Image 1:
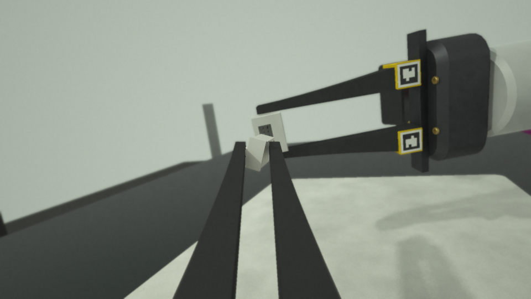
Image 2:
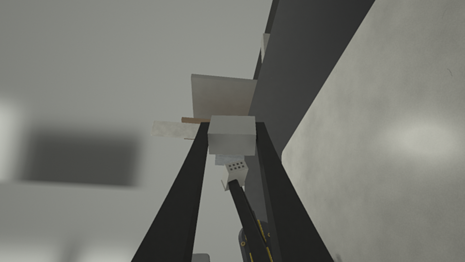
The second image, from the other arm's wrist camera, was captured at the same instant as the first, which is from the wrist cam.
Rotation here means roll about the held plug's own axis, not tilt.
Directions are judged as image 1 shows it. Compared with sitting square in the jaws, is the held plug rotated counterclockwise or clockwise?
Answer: Clockwise
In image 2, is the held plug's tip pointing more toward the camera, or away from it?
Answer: Toward
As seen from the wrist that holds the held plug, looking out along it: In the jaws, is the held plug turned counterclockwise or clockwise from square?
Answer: Clockwise
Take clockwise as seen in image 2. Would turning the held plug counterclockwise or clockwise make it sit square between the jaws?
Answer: Clockwise
